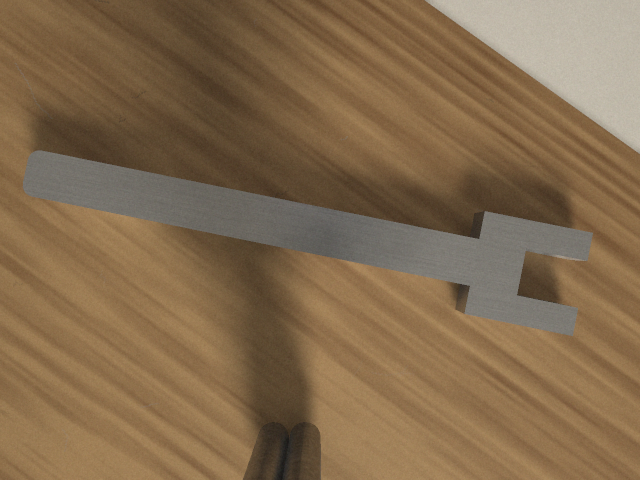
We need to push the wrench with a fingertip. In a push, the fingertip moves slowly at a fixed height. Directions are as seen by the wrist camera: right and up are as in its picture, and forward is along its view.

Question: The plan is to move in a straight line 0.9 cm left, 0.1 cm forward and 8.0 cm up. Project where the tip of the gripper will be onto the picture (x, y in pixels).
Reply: (257, 173)

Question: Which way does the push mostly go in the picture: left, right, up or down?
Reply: up

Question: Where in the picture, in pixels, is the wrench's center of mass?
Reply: (327, 233)

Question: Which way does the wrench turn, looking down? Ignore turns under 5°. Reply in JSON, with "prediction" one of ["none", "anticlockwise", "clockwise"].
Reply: {"prediction": "clockwise"}
